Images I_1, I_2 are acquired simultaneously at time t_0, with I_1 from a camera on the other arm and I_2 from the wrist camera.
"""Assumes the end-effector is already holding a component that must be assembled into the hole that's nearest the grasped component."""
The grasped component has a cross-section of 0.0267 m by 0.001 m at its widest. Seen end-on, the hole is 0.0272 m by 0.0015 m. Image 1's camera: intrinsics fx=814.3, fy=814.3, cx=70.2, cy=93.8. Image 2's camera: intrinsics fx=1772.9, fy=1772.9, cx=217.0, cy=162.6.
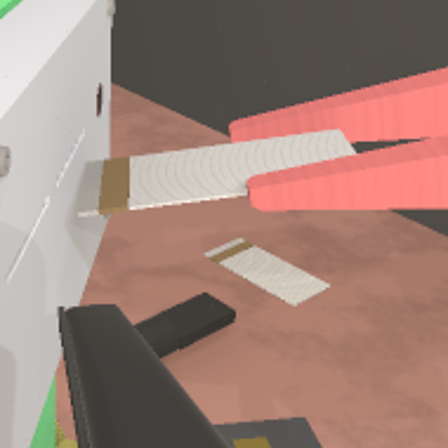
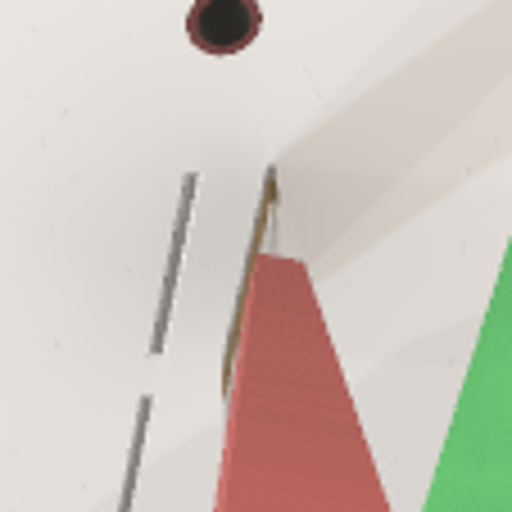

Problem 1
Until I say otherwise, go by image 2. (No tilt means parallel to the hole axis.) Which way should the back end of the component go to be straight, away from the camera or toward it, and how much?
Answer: Away from the camera, 11 degrees.
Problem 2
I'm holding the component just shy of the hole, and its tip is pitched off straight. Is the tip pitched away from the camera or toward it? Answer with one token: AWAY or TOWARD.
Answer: AWAY
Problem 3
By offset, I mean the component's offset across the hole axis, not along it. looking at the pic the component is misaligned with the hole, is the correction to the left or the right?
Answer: to the left
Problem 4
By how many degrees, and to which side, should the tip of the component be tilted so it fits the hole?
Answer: 7° to the left
